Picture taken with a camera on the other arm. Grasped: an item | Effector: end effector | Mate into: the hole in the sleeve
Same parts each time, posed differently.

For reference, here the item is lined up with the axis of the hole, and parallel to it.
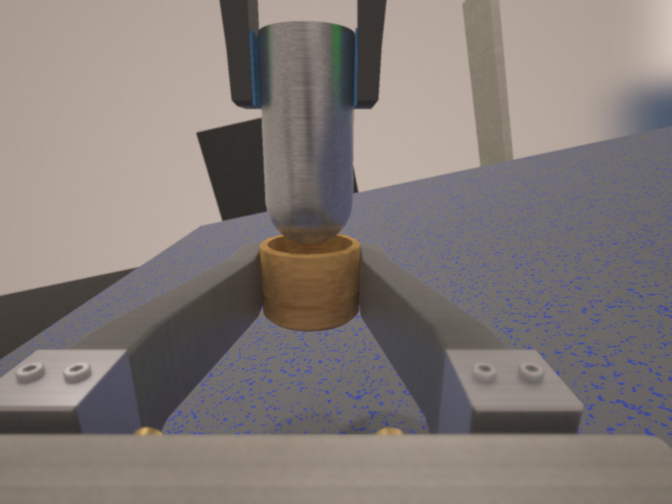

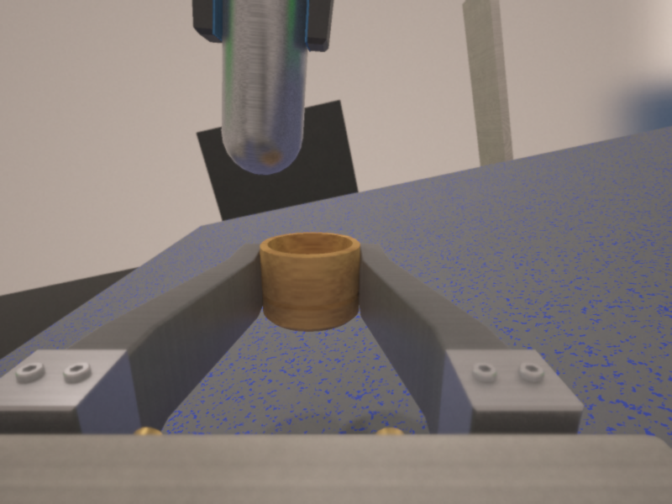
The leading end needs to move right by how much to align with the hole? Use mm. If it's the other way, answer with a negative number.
17.6
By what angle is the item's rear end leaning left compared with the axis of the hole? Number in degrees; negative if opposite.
-5
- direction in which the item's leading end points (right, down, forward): [-0.08, 0.96, 0.26]
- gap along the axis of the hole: 23.6 mm

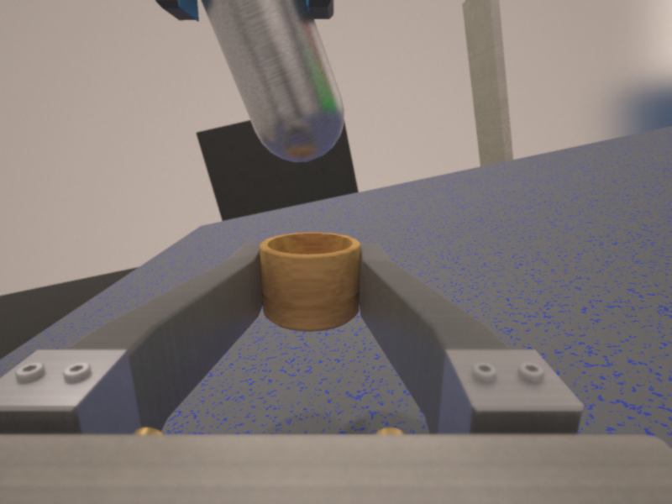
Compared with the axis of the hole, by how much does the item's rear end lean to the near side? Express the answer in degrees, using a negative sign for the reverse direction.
-1
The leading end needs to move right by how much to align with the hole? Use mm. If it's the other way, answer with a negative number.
-2.2
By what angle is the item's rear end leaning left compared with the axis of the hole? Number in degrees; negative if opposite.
21
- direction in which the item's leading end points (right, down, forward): [0.35, 0.90, 0.25]
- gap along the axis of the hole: 30.4 mm

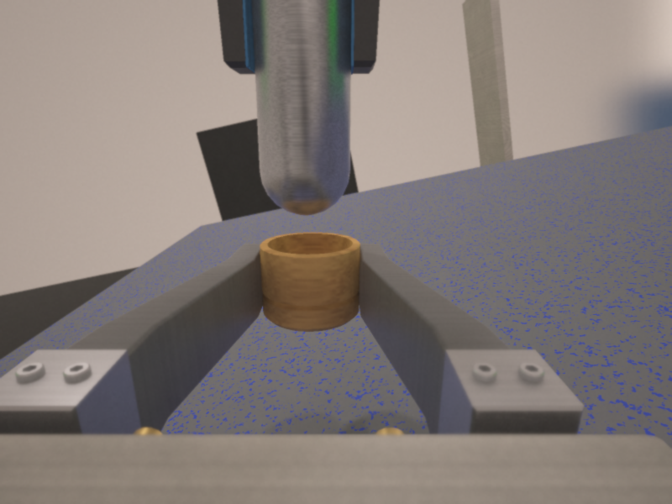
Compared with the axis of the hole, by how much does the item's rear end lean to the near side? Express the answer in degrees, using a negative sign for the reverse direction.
0
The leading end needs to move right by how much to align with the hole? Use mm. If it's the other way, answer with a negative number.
1.3
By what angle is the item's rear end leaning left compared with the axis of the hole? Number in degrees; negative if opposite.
0
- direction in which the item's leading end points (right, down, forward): [0.00, 0.96, 0.27]
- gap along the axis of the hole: 11.1 mm

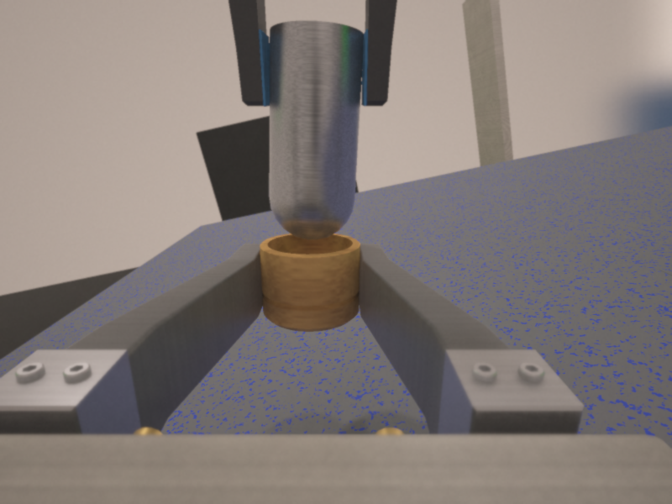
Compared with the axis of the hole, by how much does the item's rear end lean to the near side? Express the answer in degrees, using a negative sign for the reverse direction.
0
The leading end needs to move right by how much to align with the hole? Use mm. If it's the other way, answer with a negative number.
-0.4
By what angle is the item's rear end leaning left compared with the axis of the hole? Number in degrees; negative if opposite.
-3
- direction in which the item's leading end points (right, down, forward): [-0.04, 0.96, 0.27]
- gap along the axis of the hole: 1.1 mm

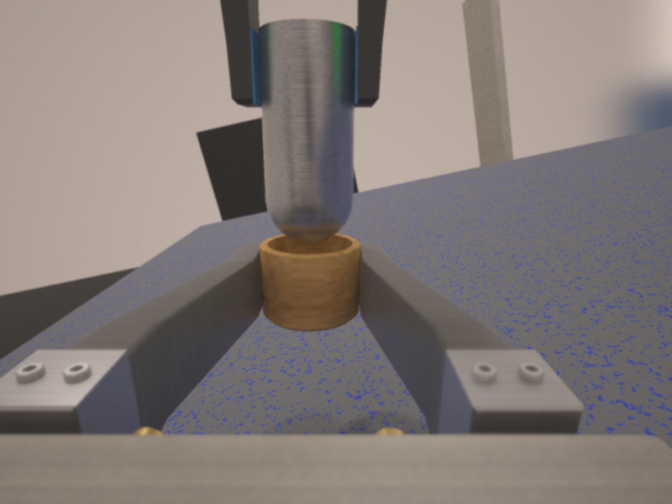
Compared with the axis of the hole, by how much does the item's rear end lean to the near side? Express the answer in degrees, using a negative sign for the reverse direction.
0
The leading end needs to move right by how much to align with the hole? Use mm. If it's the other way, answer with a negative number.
0.0
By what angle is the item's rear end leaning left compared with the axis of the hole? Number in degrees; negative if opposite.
0
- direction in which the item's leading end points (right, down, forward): [0.00, 0.96, 0.27]
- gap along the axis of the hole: 0.7 mm

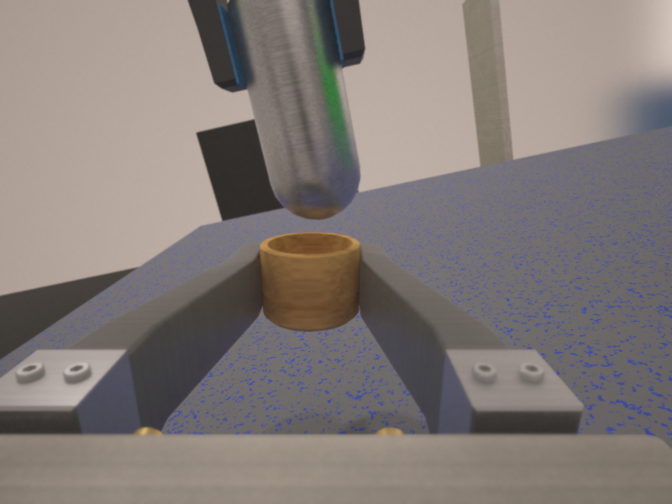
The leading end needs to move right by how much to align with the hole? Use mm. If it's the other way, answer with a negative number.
-5.3
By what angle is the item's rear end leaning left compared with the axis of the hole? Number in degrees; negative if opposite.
12
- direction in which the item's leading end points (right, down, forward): [0.20, 0.94, 0.27]
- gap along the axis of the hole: 10.2 mm

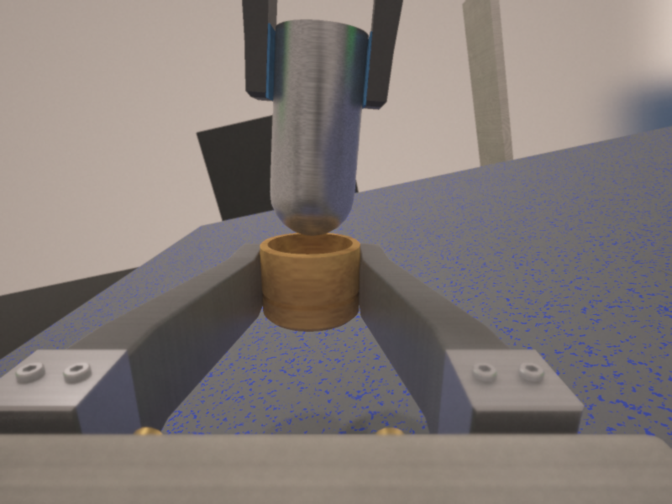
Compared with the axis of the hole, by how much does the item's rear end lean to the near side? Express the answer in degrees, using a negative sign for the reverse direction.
1
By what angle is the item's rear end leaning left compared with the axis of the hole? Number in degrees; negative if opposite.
-4
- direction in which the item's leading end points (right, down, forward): [-0.08, 0.96, 0.27]
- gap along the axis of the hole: 2.0 mm
